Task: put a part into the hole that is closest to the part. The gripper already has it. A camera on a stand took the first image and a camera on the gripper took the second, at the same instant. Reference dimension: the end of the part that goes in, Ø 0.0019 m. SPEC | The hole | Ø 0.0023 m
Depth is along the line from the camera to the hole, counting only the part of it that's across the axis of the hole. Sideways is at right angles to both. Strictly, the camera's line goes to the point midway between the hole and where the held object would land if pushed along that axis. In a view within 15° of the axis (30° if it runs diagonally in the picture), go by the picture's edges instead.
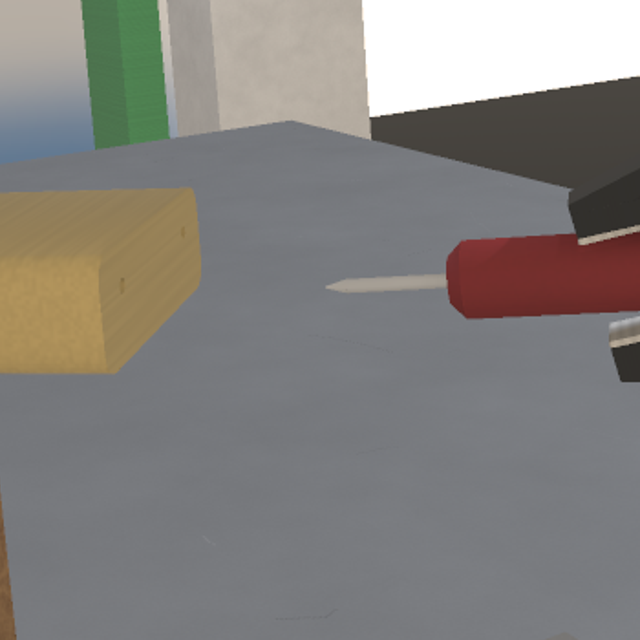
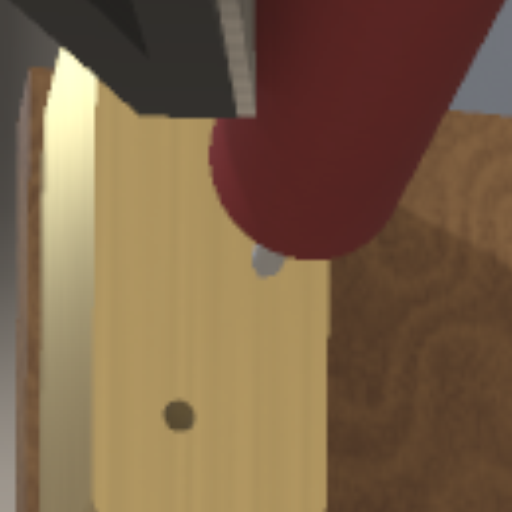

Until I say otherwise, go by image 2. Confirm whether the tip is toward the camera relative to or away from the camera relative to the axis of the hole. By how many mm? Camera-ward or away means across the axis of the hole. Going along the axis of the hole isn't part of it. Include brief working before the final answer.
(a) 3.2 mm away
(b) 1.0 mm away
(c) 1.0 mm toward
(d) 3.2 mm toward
Image 2: tip at (260, 275), hole at (179, 416)
Image 1: tip at (325, 287), hole at (122, 285)
Let g be the gap along the axis, d the offset away from image 2's camera, and s the offset to the right in image 2
s ≈ 0.2 mm
In image 2 it looks 9.7 mm out along the axis: 0.3 g + 0.95 d = 9.7
In image 1 it looks 28.0 mm out along the axis: 0.95 g + 0.32 d - 0.07 s = 28.0
Solving: g = 29.1 mm, d = 1.0 mm
Answer: b

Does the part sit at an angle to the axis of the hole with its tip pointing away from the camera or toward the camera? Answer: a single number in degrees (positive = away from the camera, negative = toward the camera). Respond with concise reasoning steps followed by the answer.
If it were straight, the part would be seen about 21° from end-on
It's seen about 19° from end-on
Its rear end leans 21 - 19 = 2° toward the camera, so its tip points away from the camera
Answer: +2
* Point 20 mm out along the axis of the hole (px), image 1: (258, 284)
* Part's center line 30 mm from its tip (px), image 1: (547, 275)
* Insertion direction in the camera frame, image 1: [-0.97, 0.04, 0.26]
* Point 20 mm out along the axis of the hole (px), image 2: (224, 333)
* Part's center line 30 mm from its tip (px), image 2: (340, 81)
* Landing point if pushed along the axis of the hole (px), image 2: (188, 406)
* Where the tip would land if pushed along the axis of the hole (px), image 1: (124, 289)
